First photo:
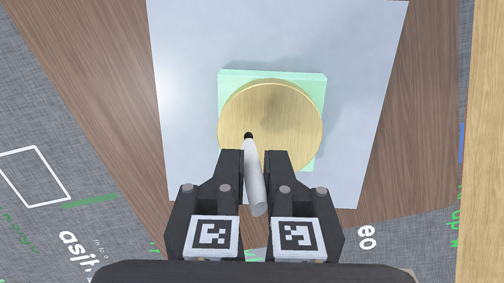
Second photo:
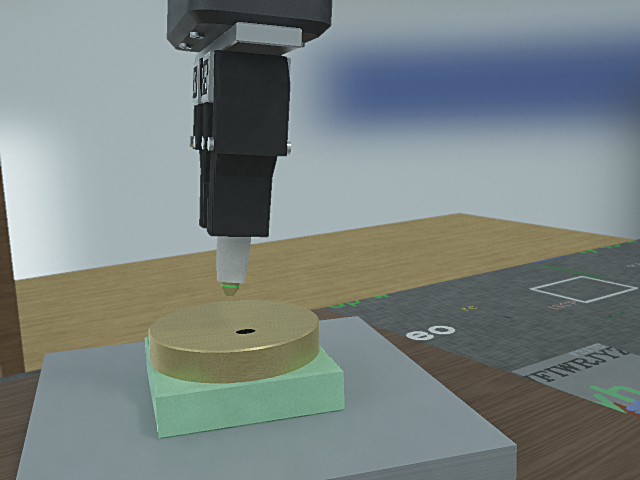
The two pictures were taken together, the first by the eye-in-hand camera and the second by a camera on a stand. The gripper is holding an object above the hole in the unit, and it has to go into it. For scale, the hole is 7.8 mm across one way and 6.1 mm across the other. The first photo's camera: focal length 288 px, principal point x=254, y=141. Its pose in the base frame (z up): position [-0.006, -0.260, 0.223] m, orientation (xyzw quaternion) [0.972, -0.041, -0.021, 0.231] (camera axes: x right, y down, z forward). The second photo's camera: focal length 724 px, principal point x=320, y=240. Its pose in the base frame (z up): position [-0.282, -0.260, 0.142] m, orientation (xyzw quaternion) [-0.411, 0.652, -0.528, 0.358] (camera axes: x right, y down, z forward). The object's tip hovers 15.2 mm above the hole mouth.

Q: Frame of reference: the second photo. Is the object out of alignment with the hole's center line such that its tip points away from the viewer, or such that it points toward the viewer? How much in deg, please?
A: 10° toward
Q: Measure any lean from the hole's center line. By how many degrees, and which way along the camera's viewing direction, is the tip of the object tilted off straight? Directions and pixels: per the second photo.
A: 10° toward the camera
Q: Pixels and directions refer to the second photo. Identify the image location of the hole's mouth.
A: x=245, y=331
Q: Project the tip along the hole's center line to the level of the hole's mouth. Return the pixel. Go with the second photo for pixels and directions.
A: x=231, y=333
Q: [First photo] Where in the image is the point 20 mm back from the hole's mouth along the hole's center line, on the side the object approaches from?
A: x=247, y=151
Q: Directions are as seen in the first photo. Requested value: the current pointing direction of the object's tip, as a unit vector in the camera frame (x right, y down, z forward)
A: [-0.13, -0.59, 0.80]
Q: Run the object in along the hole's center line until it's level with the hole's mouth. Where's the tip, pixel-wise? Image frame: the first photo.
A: x=247, y=129
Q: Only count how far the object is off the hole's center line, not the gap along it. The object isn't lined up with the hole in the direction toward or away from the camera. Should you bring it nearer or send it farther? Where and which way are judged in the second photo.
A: Farther
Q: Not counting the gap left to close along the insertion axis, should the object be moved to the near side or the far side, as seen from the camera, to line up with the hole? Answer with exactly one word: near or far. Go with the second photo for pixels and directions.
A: far
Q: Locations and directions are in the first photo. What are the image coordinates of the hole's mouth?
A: x=248, y=137
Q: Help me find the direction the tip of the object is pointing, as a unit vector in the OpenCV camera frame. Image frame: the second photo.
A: [-0.07, 1.00, -0.01]
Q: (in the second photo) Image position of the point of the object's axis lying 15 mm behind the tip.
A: x=232, y=256
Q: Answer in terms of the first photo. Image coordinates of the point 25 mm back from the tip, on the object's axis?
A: x=251, y=167
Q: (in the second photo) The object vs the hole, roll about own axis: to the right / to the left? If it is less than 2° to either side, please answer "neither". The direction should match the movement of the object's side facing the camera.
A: left
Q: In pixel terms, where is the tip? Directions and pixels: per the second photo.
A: x=229, y=295
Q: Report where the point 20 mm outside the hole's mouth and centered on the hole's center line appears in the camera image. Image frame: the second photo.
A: x=243, y=281
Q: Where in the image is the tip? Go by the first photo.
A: x=246, y=139
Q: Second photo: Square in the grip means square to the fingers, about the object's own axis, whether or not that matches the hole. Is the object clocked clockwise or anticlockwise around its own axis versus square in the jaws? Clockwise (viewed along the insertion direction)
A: clockwise
